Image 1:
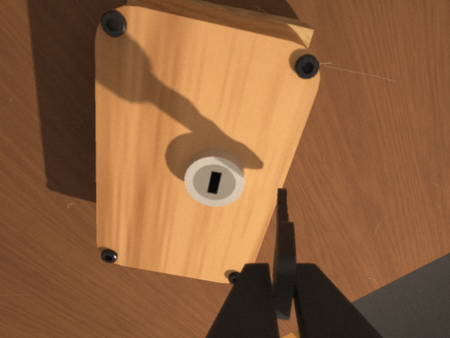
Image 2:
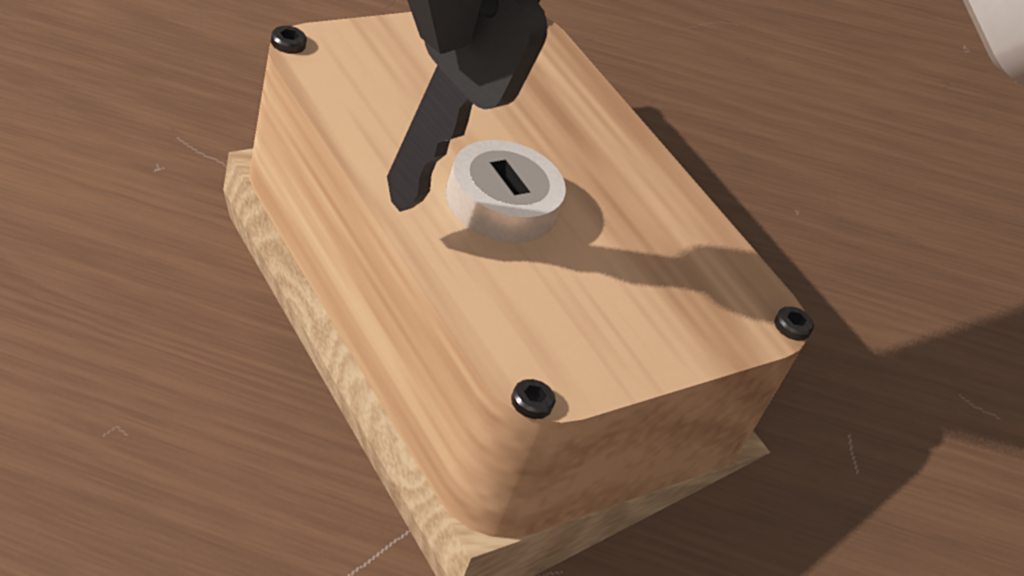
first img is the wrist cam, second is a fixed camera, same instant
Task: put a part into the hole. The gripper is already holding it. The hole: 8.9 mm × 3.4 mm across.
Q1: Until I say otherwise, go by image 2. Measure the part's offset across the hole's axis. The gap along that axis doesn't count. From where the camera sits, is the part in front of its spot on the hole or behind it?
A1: in front

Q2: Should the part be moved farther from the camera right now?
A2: Yes

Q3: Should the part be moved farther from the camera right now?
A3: Yes

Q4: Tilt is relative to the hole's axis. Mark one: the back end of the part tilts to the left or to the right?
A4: right

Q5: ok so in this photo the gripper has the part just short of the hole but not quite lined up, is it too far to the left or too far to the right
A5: too far to the left

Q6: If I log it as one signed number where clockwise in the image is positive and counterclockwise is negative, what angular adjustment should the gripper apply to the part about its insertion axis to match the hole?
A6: 11°

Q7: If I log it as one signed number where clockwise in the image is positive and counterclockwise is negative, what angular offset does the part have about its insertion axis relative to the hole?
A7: -11°
